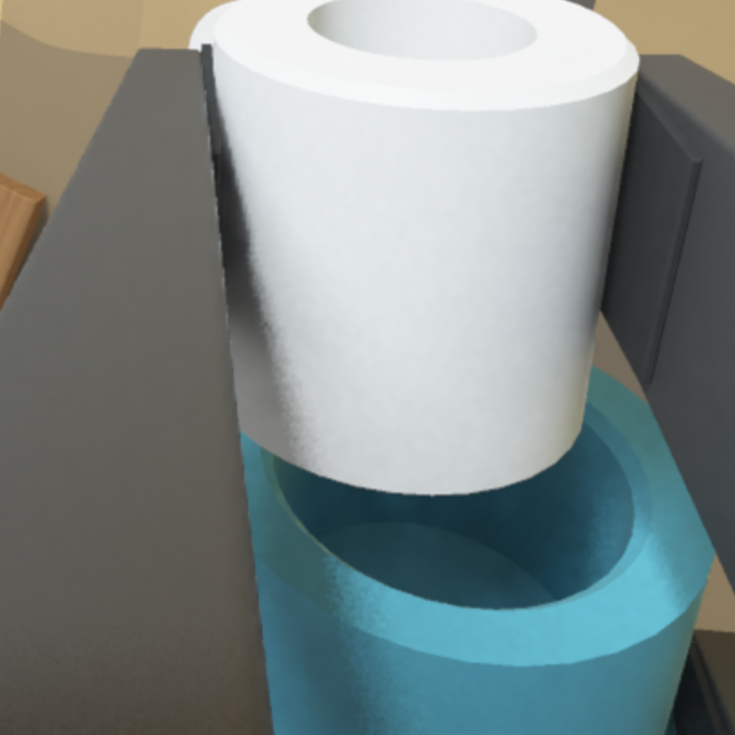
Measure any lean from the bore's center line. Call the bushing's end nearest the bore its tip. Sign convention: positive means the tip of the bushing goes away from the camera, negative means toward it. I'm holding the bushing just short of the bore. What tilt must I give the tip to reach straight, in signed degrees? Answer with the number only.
4.9
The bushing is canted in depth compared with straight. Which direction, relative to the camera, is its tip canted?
Toward the camera
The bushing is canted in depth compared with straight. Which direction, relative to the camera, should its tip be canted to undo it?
Away from the camera
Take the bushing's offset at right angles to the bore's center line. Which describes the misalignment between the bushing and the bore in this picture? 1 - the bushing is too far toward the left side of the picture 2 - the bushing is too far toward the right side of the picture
1
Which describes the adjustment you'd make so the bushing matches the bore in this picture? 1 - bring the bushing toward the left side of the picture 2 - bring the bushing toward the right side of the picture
2
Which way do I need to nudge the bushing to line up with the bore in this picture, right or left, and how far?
Right, 6 mm
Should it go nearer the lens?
No
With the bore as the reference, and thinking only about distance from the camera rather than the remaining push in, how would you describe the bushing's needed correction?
Further from the camera
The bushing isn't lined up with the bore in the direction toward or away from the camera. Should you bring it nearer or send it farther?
Farther
